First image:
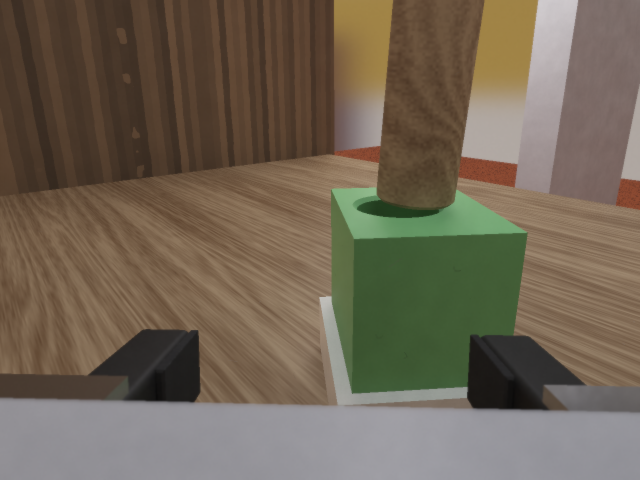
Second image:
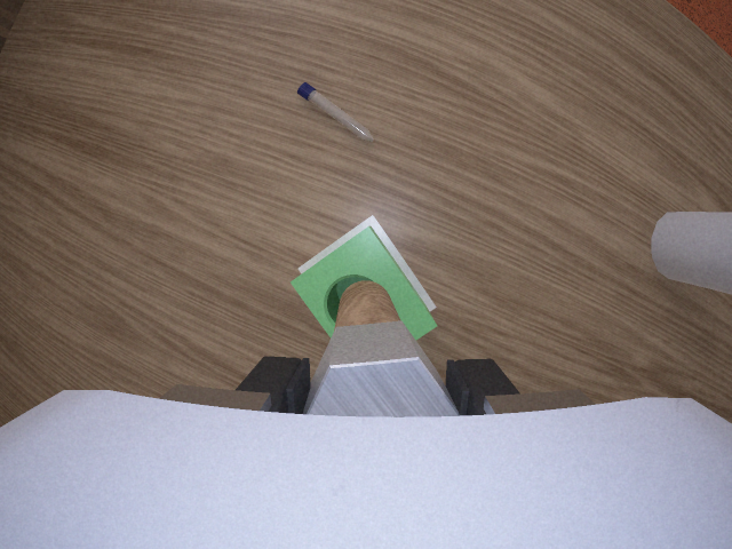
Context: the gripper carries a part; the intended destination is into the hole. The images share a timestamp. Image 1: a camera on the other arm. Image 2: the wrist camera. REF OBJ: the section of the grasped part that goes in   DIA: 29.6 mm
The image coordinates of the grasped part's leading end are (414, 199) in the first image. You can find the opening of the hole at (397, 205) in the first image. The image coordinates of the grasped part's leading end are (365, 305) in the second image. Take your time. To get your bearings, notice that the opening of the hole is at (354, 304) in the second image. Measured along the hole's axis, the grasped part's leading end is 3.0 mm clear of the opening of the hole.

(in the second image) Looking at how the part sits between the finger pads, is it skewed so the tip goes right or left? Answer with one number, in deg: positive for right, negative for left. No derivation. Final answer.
-4
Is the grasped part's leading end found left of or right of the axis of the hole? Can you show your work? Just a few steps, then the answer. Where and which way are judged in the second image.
Tip at (365, 305), hole at (354, 304)
Gap along the axis ≈ 3.0 mm
Pushed straight in, it lands at (365, 304)
Its miss has a component of 11.6 px right
Scale that way ≈ 1.73 px/mm
Offset = 11.6 / 1.73 = 6.7 mm
Answer: Right
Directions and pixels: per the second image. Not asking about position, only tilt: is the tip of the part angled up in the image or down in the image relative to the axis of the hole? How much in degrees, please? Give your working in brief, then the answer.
Tip at (365, 305)
50 mm back along its center line: (368, 330)
If it were straight, that would be at (361, 329)
The difference has a component of 0.4 px down in the image
At about 2.17 px/mm, that's 0.4 / 2.17 = 0.2 mm
Its back end leans asin(0.2 / 50) = 0° that way
Answer: 0°
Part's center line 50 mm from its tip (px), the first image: (430, 61)
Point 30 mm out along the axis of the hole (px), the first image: (401, 127)
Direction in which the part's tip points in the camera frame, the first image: [-0.04, 0.94, 0.34]
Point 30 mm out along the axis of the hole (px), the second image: (350, 317)
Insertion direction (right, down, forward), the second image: [0.04, -0.13, 0.99]
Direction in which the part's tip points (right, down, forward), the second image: [-0.03, -0.13, 0.99]
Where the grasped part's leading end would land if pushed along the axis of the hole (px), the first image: (414, 207)
